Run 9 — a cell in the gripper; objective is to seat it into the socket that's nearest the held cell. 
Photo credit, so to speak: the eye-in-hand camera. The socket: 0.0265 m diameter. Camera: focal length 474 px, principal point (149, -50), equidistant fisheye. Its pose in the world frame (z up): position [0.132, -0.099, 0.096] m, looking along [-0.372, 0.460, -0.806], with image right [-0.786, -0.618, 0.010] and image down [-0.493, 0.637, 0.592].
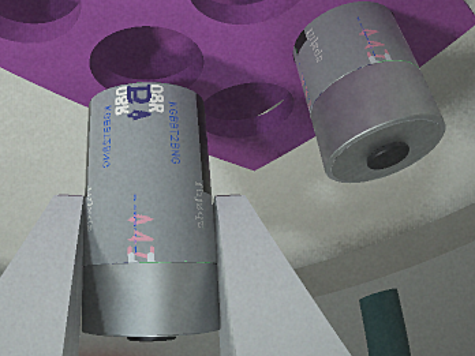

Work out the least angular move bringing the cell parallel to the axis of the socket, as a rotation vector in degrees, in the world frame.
[8, 7, 0]
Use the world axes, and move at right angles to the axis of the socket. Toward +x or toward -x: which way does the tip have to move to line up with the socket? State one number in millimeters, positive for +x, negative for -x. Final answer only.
2.6
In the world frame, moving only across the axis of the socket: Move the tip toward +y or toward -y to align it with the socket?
-y
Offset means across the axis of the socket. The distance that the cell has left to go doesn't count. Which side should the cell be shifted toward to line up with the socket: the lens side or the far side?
the lens side
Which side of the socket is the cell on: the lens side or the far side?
the far side
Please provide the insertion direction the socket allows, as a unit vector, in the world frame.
[0.00, 0.00, -1.00]
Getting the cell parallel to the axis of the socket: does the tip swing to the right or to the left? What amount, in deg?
1 degree right
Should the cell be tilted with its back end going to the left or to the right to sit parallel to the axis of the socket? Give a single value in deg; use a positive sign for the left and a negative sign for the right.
1
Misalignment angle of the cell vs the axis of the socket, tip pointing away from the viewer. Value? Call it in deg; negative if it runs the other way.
-10
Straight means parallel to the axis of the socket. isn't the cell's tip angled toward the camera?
yes
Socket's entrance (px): (146, 65)
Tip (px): (146, 107)
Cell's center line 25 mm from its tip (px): (148, 215)
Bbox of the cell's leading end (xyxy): [88, 81, 203, 128]
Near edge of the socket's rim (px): (146, 26)
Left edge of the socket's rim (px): (89, 65)
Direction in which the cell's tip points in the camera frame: [-0.02, -0.73, 0.69]
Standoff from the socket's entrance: 8.6 mm
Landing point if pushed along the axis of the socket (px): (146, 77)
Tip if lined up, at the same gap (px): (146, 95)
